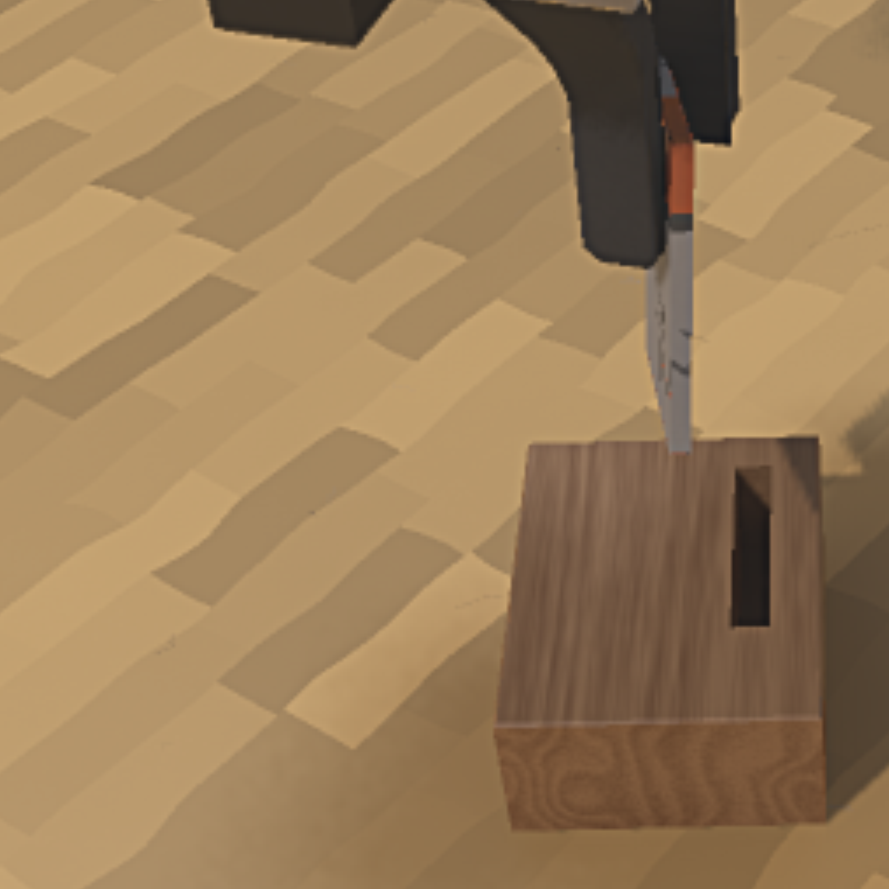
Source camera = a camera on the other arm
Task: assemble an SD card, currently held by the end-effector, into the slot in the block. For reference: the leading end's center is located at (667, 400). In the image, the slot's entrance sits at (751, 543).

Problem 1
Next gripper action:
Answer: Tilt the SD card's rear end 5° left and 11° toward the camera, pivoting on its leading end. Twist it 9° clockwise, as seen from its rear end. Shift the SD card 7.6 mm right. Then push it straight in.

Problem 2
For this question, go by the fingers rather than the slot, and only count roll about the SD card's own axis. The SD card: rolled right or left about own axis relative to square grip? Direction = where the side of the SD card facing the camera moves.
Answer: right
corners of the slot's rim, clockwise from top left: (734, 467), (771, 466), (769, 626), (729, 627)
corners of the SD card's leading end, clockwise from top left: (645, 349), (665, 348), (690, 455), (669, 456)
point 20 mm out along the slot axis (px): (741, 397)
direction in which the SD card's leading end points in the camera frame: [-0.04, 0.83, 0.56]
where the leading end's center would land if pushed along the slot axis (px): (681, 545)
